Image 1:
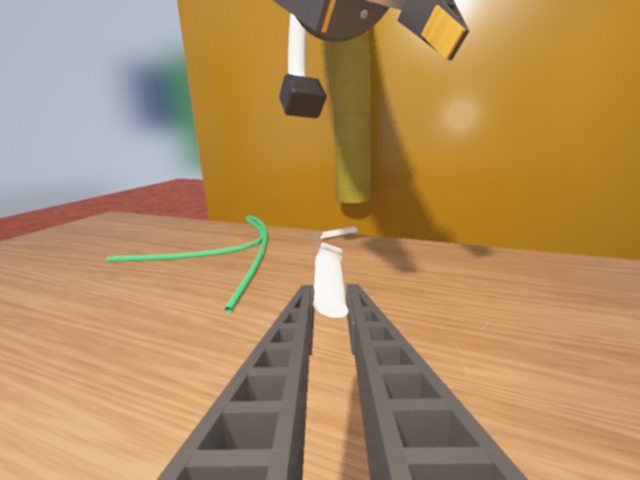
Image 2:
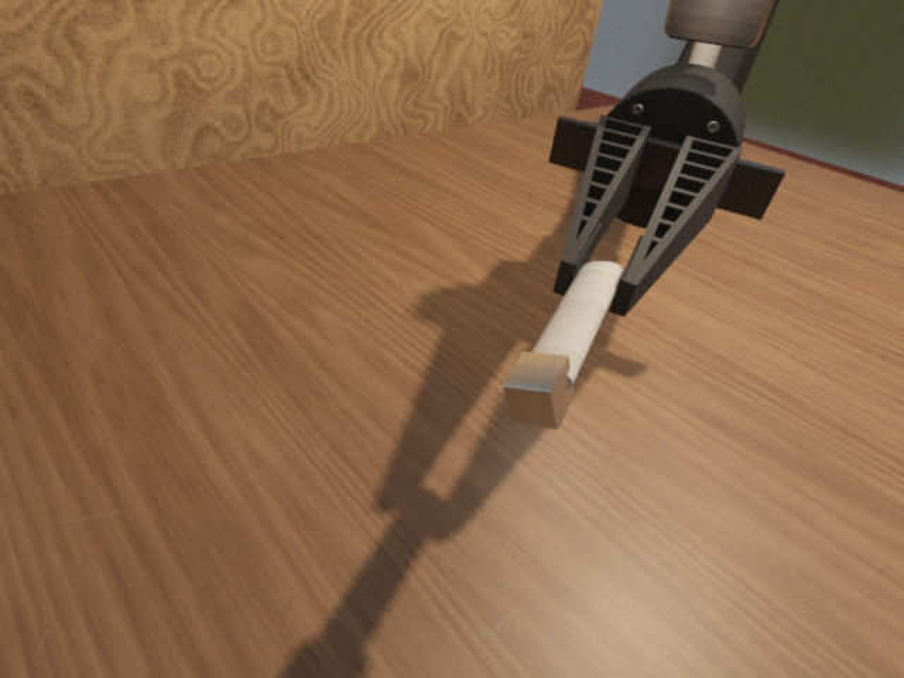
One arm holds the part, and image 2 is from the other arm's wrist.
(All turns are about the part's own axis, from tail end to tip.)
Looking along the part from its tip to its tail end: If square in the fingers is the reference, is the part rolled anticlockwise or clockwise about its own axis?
Anticlockwise
